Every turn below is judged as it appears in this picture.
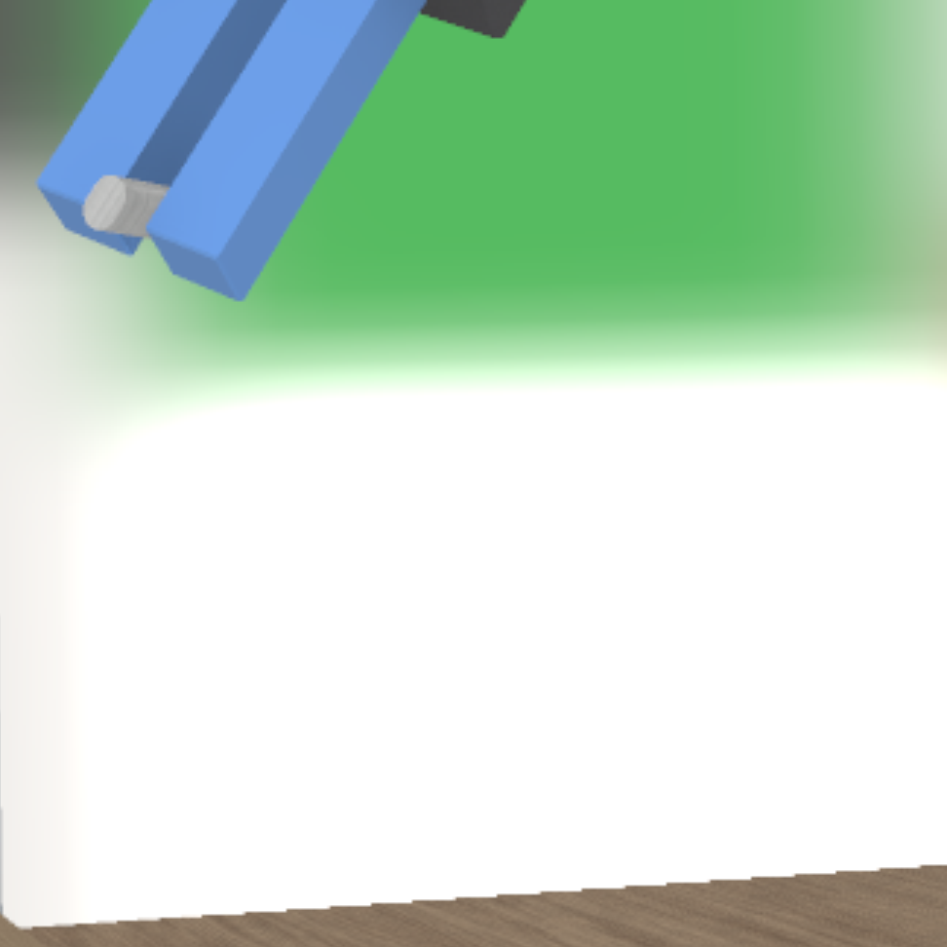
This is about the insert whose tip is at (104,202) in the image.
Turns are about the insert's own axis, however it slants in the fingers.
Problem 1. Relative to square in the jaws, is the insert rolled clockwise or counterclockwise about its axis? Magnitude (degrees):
Clockwise, 18°
